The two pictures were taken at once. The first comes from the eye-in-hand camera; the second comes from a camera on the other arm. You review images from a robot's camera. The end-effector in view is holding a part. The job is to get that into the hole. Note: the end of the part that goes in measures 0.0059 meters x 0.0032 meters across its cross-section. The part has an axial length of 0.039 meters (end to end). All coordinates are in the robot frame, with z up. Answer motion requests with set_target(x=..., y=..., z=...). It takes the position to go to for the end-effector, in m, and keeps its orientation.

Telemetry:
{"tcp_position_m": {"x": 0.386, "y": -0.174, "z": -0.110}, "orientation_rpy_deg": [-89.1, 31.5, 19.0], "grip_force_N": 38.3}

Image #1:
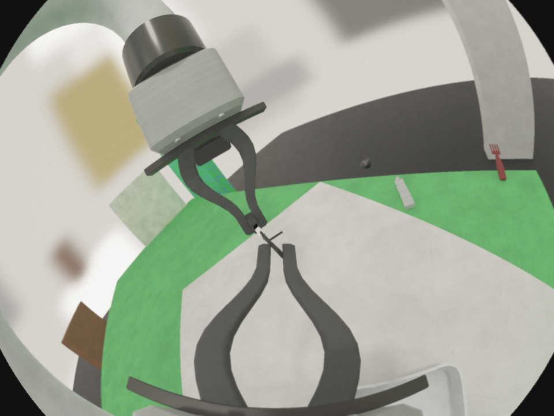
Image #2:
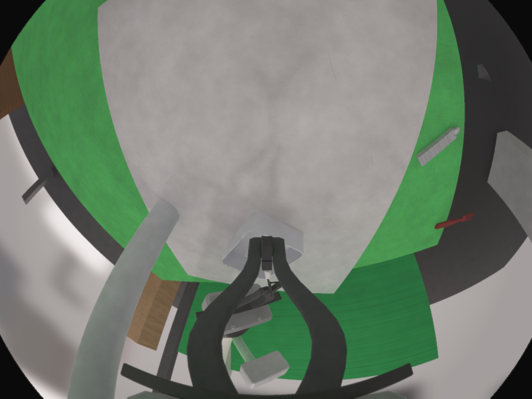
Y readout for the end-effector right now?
-0.174 m
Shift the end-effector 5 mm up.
set_target(x=0.386, y=-0.174, z=-0.105)
